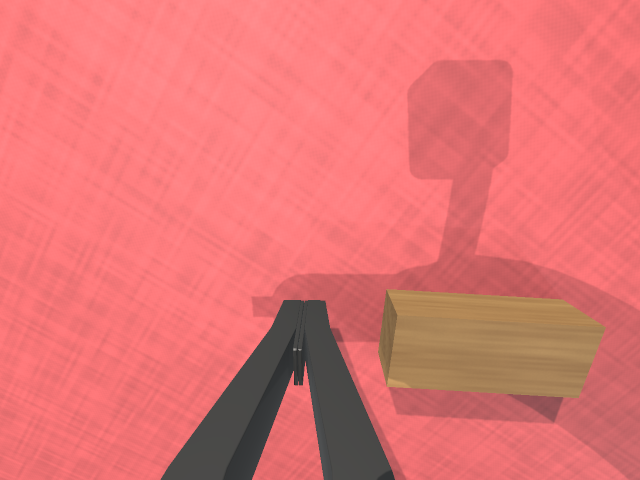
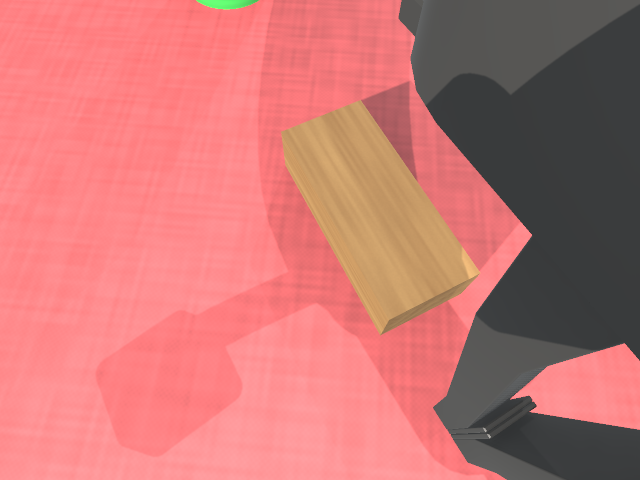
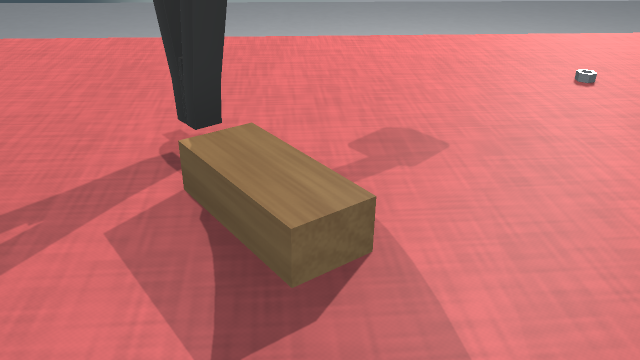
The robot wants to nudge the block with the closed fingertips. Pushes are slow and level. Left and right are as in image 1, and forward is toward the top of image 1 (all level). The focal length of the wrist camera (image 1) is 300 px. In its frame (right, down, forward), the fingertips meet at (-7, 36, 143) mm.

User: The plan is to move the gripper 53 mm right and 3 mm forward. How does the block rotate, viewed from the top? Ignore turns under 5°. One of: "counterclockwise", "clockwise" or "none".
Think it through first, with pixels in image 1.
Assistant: The push goes from (304, 315) to (417, 309).
In image 1, it goes mostly right.
The center of mass is at (478, 341).
The push's line passes above the center of mass.
Pushing right, above the center of mass, turns it clockwise.
Answer: clockwise
